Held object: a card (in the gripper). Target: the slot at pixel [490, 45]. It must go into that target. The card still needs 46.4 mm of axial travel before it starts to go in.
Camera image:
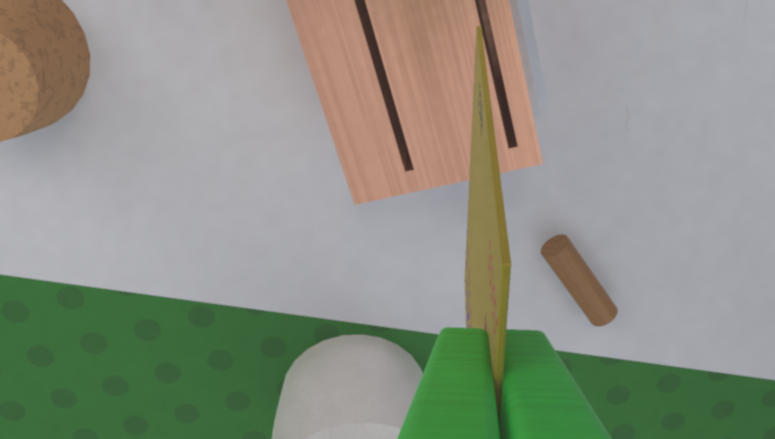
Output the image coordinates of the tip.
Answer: (472, 161)
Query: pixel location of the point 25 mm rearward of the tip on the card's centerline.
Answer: (475, 220)
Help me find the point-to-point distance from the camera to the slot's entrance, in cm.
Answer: 21.4 cm
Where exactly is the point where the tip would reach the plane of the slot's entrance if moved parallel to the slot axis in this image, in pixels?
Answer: (465, 75)
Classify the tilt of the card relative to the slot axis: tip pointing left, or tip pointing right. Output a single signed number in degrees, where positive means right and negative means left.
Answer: 0
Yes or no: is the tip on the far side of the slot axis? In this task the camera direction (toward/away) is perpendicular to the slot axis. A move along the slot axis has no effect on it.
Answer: Yes
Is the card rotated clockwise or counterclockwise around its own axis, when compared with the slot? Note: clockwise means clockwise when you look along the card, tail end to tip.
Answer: Clockwise
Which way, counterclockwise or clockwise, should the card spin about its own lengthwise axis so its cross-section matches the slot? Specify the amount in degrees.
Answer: 15° counterclockwise
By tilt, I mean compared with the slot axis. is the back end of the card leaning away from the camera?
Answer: no
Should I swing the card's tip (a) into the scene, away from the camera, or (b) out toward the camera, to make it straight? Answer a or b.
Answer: b
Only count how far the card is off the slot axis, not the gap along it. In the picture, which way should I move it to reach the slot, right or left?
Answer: right
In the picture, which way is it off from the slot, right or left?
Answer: left
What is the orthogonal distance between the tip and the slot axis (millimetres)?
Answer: 9
